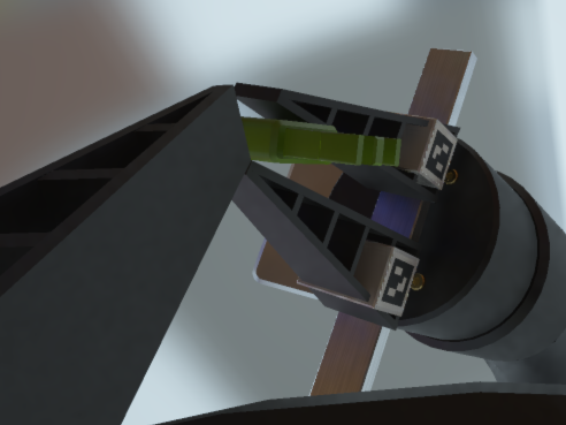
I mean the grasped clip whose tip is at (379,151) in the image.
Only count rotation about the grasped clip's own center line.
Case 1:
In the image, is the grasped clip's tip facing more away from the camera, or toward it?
toward
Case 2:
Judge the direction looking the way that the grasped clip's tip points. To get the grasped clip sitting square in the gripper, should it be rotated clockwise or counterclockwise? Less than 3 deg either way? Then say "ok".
counterclockwise
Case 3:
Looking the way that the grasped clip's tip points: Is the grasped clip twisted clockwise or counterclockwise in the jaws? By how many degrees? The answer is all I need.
clockwise, 19 deg
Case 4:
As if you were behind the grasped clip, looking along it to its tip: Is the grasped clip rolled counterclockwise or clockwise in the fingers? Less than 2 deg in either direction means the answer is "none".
clockwise
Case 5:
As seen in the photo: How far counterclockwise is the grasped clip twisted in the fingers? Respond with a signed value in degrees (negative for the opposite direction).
19
